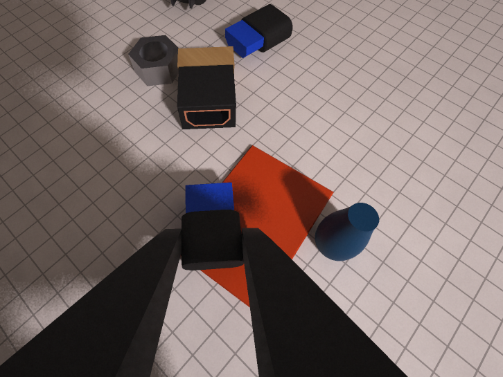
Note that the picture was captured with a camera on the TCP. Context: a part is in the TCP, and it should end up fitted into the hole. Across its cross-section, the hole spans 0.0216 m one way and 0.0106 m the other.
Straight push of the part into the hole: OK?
Yes. It's lined up and straight, so slide it straight in.
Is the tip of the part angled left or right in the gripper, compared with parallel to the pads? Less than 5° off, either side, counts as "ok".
ok
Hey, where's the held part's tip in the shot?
[209, 188]
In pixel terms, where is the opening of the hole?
[207, 118]
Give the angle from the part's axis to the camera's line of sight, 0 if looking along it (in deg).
63
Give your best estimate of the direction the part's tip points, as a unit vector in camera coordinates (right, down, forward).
[-0.07, -0.89, 0.44]
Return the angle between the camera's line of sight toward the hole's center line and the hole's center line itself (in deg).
51
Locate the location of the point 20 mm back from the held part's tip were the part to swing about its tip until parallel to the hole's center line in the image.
[209, 229]
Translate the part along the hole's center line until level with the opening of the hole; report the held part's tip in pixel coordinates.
[207, 118]
